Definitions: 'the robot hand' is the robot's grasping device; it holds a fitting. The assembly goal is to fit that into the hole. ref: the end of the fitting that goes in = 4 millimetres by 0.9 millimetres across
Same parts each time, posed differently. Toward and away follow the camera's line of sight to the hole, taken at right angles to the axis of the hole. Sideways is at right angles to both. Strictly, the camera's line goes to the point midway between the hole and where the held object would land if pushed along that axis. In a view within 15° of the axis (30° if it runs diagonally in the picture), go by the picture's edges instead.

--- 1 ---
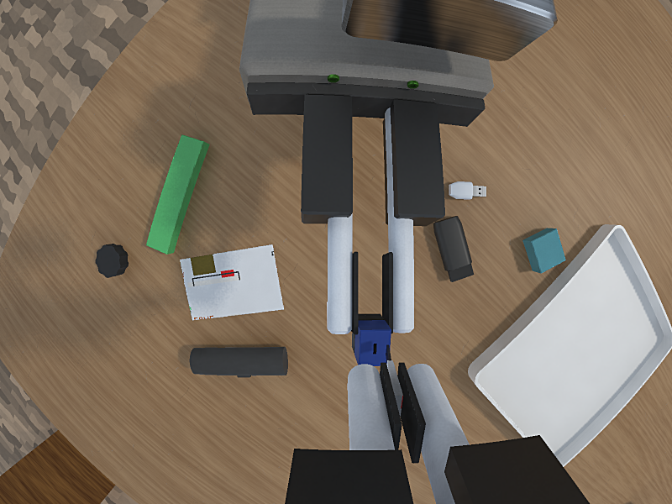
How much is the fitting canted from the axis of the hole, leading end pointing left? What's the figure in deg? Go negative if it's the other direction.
-10

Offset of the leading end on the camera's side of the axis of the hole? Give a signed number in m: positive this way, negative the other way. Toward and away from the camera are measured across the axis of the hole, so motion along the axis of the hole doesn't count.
0.0002

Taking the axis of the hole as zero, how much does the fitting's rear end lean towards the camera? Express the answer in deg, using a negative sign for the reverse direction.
-2

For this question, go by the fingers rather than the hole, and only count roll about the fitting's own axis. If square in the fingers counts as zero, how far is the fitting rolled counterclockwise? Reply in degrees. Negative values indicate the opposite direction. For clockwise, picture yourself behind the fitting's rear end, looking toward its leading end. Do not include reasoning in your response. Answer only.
-1

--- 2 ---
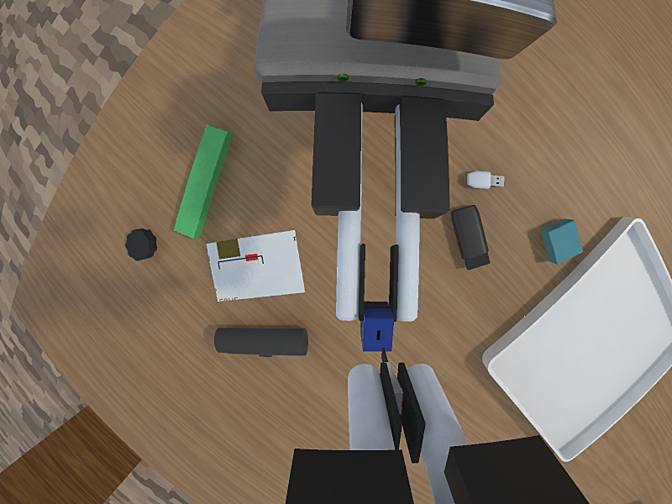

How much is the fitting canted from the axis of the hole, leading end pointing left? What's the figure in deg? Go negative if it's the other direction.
0

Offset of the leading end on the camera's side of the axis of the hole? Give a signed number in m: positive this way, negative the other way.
0.0000

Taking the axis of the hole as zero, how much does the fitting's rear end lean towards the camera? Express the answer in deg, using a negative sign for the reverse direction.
0

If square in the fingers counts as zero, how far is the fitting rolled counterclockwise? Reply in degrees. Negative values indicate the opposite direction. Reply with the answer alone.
0
